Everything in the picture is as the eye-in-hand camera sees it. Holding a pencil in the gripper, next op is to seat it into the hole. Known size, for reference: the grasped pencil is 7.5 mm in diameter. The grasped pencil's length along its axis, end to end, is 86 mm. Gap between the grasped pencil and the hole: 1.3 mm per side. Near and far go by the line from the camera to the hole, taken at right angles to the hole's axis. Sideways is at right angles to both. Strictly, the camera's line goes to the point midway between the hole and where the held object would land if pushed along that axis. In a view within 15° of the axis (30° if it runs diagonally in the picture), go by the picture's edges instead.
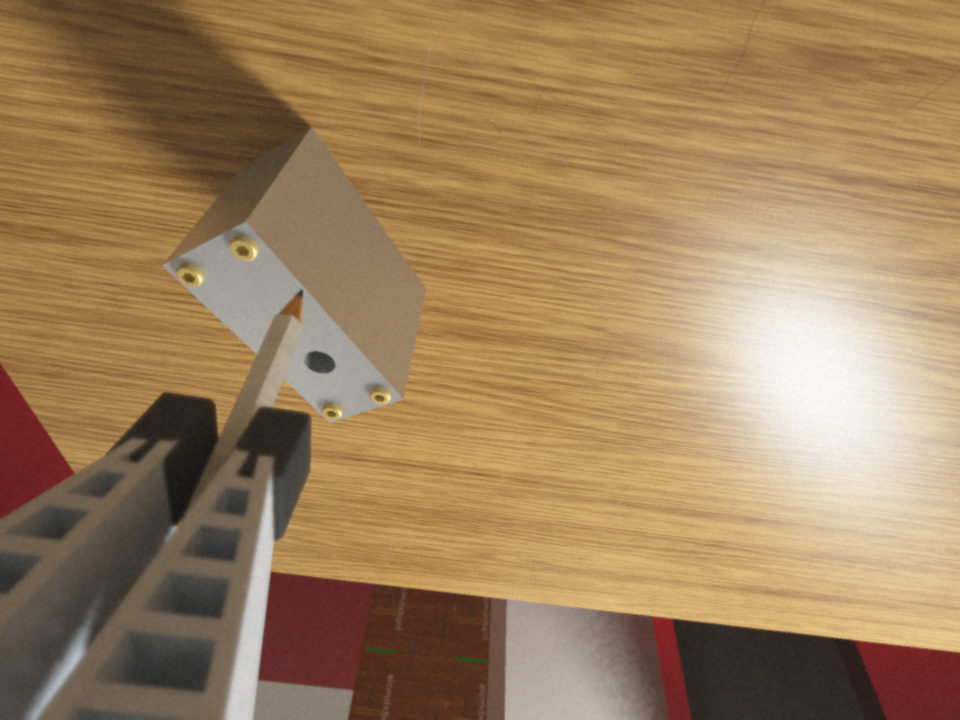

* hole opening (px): [319, 362]
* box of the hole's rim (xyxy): [303, 351, 335, 373]
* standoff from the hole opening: 17.1 mm
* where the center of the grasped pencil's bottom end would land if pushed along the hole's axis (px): [320, 250]
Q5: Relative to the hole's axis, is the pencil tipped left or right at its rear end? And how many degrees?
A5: 2 deg right
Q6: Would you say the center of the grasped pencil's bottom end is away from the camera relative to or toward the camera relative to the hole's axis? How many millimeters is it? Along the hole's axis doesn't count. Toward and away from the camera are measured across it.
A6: 41.0 mm toward
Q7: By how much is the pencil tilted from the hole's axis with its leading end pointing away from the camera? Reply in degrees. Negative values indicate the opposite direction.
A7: -1
